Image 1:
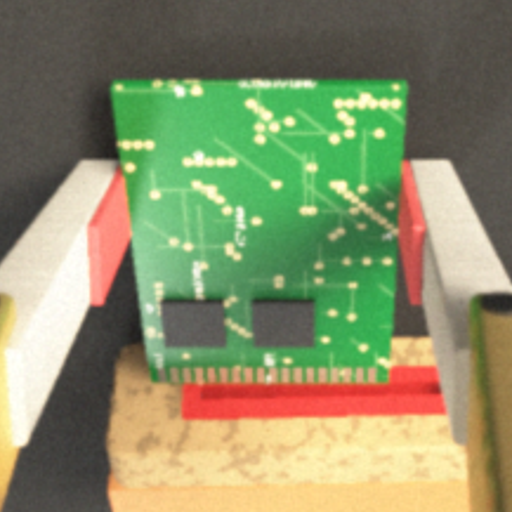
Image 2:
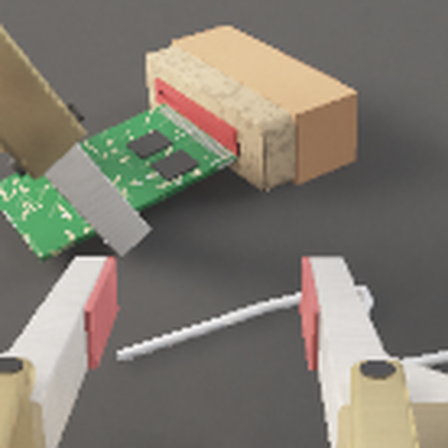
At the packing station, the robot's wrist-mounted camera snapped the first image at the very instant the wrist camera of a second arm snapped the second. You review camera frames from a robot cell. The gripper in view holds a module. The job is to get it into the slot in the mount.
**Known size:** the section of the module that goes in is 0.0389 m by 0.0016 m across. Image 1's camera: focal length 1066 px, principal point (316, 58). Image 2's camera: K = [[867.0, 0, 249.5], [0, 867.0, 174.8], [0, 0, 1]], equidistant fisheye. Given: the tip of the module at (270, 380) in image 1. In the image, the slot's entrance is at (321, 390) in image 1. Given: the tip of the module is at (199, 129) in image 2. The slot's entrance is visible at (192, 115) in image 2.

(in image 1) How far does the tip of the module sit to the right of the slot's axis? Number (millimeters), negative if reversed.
-8
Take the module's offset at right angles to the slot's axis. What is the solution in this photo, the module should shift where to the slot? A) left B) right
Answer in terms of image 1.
B
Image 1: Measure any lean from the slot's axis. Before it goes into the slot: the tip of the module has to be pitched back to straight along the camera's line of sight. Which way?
Away from the lens
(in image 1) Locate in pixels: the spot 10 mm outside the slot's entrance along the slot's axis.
(321, 356)
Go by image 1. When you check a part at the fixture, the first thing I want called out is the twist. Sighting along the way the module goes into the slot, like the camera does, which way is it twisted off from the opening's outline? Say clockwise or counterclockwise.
clockwise
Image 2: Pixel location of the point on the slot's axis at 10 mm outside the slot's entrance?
(163, 125)
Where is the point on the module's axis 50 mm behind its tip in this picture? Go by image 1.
(261, 143)
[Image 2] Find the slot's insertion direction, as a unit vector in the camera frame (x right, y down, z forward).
[0.82, -0.33, 0.47]
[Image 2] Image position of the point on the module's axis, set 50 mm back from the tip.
(45, 206)
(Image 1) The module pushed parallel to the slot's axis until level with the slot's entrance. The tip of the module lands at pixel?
(270, 389)
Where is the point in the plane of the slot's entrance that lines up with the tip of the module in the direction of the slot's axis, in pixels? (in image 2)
(208, 126)
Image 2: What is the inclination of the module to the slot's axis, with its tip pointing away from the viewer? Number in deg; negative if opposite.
-4
